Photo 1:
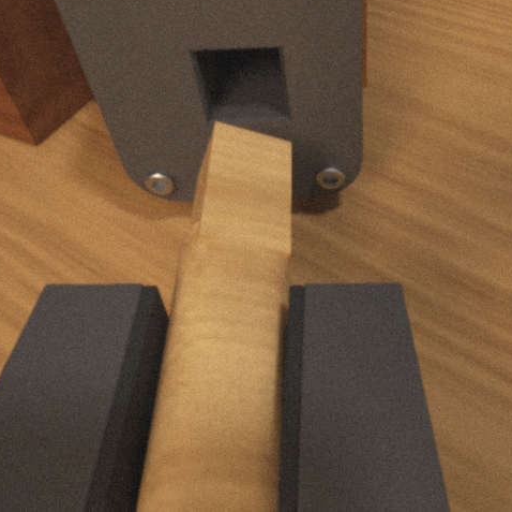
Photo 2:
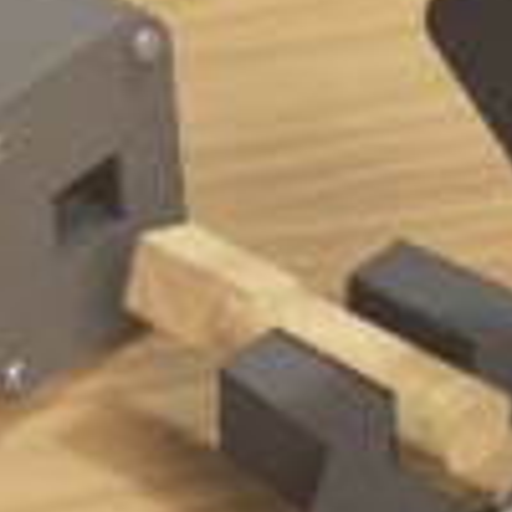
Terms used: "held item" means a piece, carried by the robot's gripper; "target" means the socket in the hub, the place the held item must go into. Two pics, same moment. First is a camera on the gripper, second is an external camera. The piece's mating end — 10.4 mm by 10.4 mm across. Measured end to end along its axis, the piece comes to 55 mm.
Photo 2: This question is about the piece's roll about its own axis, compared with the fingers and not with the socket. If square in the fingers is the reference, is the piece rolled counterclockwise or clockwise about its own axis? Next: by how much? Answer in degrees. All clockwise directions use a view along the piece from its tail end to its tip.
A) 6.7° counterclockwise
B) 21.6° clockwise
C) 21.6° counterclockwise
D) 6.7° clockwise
B
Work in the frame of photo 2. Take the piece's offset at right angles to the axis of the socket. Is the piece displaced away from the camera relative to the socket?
Yes
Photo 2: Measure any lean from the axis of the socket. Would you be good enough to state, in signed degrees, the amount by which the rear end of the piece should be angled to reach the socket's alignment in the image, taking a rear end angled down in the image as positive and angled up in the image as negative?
+1.6°
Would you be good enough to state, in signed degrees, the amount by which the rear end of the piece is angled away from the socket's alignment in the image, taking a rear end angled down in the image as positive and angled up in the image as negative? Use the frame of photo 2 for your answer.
-1.6°
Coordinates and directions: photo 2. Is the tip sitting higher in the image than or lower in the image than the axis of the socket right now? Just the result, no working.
Lower
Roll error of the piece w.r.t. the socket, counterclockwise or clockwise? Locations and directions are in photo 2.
Clockwise
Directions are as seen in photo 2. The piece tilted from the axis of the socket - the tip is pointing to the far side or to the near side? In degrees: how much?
Near side, 1.3°
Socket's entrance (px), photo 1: (242, 88)
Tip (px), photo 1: (243, 158)
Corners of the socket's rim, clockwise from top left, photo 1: (193, 53), (278, 50), (287, 118), (210, 121)
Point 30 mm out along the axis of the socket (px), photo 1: (217, 244)
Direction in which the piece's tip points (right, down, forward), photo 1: [-0.05, -0.74, 0.67]
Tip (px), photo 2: (155, 263)
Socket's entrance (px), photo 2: (89, 210)
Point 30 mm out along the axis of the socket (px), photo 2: (254, 303)
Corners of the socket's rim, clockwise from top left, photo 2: (54, 197), (117, 153), (123, 222), (62, 266)
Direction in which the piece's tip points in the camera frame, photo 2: [-0.79, -0.41, 0.46]
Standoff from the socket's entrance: 11.1 mm
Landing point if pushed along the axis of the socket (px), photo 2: (95, 229)
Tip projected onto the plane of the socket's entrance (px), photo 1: (250, 108)
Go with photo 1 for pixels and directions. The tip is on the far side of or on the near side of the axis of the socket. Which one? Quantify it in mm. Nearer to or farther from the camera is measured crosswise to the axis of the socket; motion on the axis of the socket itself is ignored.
Far side, 3.5 mm
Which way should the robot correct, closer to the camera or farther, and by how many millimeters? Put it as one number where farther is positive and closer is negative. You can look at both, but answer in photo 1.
-3.5 mm
